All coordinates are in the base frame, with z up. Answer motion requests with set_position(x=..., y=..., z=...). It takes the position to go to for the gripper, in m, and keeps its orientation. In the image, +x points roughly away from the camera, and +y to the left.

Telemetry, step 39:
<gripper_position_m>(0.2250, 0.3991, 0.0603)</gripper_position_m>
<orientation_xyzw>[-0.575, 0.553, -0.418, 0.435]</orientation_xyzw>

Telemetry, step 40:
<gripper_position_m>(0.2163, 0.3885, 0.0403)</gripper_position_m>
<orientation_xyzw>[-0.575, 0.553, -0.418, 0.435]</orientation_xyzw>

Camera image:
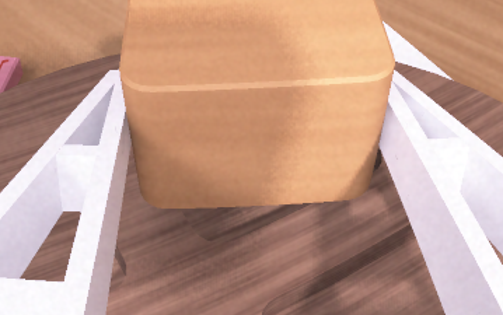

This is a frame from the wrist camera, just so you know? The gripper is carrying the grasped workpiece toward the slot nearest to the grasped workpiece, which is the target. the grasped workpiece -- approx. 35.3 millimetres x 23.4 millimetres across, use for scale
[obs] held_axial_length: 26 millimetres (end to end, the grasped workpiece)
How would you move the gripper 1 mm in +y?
set_position(x=0.2163, y=0.3895, z=0.0403)
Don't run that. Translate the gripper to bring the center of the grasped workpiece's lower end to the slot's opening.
set_position(x=0.2197, y=0.3856, z=0.0344)
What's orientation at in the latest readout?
[-0.575, 0.553, -0.418, 0.435]
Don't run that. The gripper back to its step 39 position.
set_position(x=0.2250, y=0.3991, z=0.0603)
